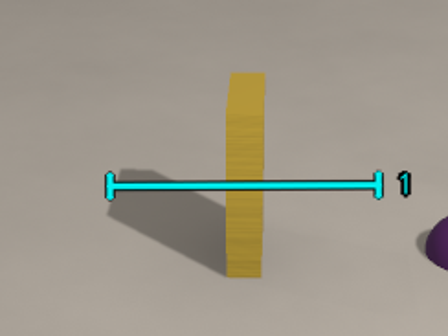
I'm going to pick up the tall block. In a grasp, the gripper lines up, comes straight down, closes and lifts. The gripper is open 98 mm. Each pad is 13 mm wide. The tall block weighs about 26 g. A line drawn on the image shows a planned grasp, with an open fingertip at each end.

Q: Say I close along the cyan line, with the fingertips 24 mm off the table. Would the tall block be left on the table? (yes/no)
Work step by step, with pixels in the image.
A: Open fingertips: (110, 186) and (378, 185)
Way in: clear.
The fingers overlap it by 39 mm from their tips.
Width at the pads: 12 mm
Once gripped, the pads press on it head-on.
Weight: about 26 g
Center of mass: (245, 174), 5 mm horizontally from the middle of where it's gripped
The pads can hold that.
Answer: no
